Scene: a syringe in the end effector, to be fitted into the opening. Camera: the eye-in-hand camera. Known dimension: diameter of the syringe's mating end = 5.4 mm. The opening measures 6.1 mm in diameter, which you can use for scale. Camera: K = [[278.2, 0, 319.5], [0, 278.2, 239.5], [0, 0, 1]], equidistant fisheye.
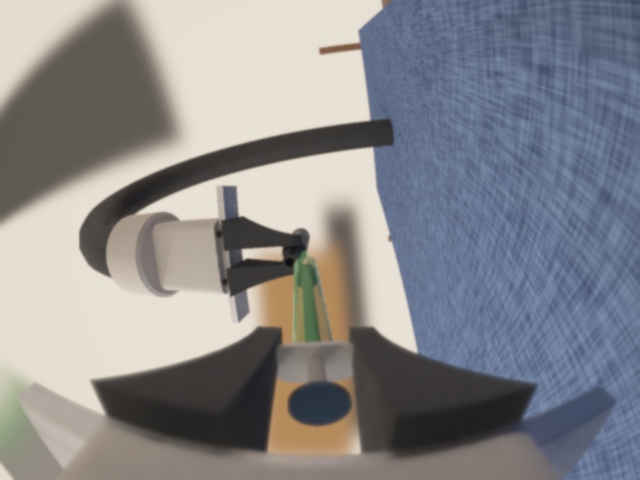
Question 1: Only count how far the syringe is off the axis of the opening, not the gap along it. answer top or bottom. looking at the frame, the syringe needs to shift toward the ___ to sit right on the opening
bottom
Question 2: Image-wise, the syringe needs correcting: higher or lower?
Lower
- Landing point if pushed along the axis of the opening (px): (305, 252)
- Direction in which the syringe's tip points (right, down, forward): [-0.08, -0.25, 0.97]
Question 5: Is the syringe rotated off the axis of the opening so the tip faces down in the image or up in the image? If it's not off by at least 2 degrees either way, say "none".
Up
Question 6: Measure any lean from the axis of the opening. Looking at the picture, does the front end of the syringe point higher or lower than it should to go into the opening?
higher
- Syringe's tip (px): (304, 254)
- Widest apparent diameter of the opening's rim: 10 px
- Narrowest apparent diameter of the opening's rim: 10 px
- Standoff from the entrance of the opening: 4.5 mm
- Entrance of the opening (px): (289, 262)
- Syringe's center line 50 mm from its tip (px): (308, 291)
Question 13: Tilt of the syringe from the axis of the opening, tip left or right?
Left
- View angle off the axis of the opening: 16 degrees
